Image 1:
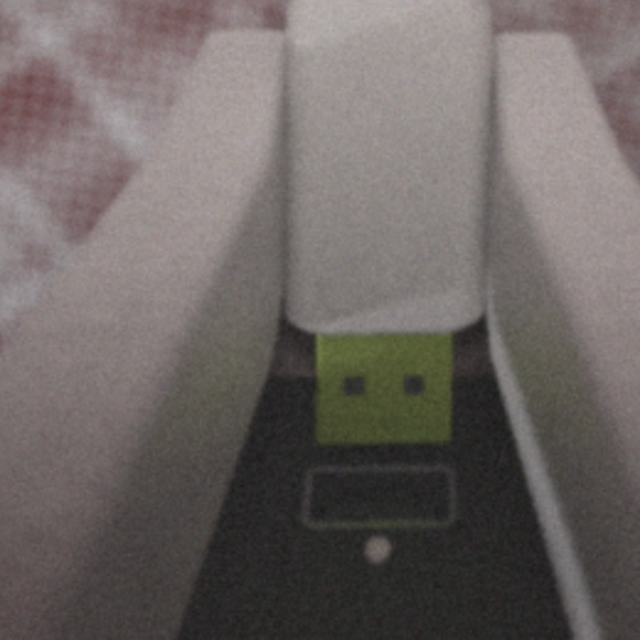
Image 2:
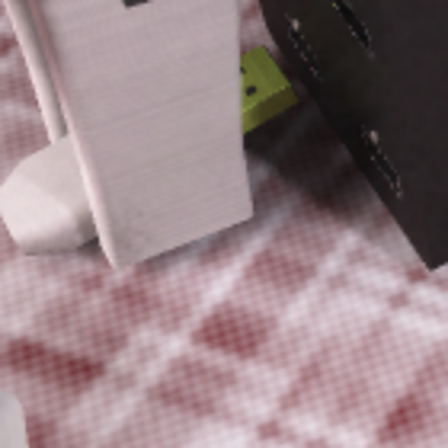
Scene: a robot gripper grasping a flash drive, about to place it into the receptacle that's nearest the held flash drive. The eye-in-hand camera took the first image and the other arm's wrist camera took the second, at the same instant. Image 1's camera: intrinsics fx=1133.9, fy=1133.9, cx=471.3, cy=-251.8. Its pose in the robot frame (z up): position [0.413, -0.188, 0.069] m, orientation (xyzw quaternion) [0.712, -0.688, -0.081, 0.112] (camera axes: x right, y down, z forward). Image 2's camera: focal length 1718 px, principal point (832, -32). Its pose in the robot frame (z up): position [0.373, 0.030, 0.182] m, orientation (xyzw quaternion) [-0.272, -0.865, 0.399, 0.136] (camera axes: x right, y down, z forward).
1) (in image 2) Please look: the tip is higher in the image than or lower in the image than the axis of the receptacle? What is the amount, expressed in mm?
2 mm lower
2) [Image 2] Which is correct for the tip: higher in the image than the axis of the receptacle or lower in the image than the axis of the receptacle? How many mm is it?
2 mm lower
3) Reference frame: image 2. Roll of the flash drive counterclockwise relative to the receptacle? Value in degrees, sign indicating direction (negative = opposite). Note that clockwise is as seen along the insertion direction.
1
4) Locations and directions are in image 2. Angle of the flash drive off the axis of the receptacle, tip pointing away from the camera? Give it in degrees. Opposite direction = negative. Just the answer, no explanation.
-6
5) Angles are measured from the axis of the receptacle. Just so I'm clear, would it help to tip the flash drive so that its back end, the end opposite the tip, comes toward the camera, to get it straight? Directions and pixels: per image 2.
Yes
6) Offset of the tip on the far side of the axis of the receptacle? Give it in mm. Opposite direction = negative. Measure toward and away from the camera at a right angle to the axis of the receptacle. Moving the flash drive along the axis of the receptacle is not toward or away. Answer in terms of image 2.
2
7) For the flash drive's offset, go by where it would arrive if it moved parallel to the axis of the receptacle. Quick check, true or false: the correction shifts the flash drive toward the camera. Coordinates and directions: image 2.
True
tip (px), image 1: (383, 427)
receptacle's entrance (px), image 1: (380, 496)
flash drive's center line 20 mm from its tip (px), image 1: (387, 219)
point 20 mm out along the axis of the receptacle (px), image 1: (384, 312)
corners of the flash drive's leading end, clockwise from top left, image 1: (319, 412), (448, 409), (450, 443), (316, 446)
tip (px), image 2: (281, 72)
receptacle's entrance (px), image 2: (303, 48)
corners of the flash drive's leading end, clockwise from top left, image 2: (263, 43), (291, 83), (301, 101), (272, 60)
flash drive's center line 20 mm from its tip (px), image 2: (168, 136)
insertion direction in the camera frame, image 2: [0.82, -0.36, 0.45]
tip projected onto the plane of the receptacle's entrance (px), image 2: (306, 62)
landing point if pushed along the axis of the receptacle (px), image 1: (382, 464)
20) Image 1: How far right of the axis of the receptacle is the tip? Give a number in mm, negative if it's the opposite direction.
0
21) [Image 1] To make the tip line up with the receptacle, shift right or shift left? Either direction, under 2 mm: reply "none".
none
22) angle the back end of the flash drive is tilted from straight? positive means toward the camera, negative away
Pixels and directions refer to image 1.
-10°
